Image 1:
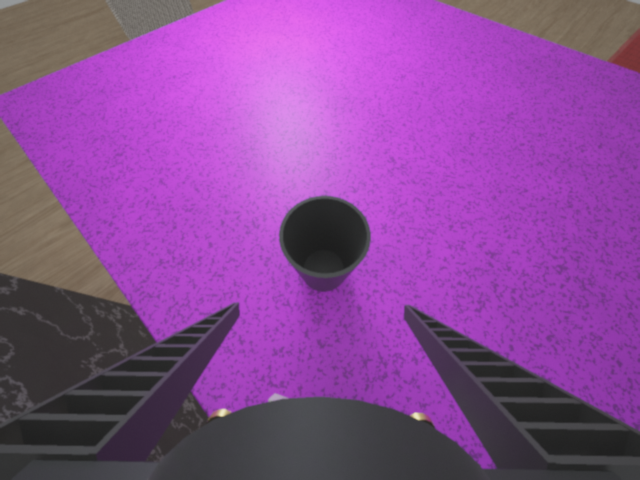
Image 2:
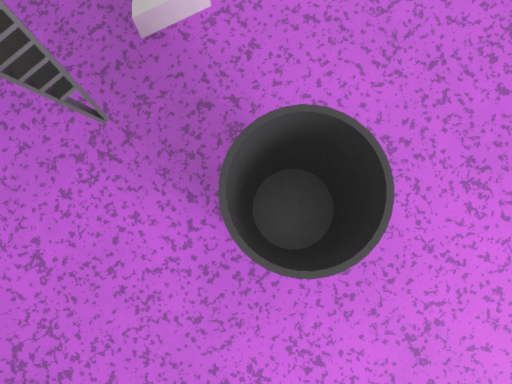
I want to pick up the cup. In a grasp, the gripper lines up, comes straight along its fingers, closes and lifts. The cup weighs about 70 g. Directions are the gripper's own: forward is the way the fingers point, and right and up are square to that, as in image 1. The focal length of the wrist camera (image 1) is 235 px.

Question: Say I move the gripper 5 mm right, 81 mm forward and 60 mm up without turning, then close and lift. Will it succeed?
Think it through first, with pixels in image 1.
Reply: Open fingertips: [275, 200] and [382, 201]
Their height above the table: 109 mm
Way in: clear.
Between the pads: nothing. They close 11 mm short of it.
Answer: No

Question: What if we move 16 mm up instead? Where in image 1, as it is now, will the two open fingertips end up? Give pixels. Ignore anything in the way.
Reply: [238, 281] and [405, 283]

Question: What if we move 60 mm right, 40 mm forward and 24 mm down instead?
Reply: [340, 315] and [465, 317]
